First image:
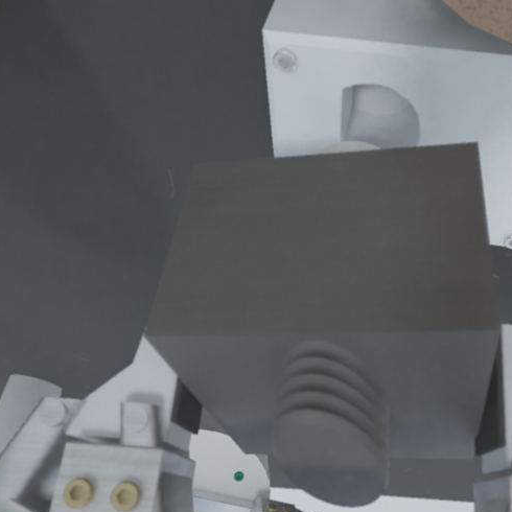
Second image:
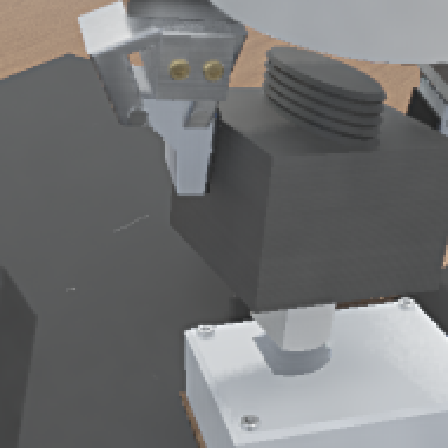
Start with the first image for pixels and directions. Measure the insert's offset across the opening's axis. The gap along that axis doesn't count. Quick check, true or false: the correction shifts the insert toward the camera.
True

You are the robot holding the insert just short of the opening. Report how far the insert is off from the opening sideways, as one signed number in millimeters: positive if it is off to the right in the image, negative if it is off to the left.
-1.6 mm

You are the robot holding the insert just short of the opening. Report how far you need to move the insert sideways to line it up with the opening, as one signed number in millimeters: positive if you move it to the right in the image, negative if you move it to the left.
+1.6 mm

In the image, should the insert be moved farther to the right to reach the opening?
Yes

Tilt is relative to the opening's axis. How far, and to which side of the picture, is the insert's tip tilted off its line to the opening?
6° to the left

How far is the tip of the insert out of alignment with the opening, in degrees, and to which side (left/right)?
6 degrees, left

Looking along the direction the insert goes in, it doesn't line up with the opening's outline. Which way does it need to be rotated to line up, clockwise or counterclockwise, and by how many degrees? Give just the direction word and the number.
clockwise 9

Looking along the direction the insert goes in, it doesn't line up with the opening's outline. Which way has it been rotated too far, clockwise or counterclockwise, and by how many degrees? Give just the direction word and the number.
counterclockwise 9

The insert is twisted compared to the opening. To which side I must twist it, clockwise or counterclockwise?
Clockwise
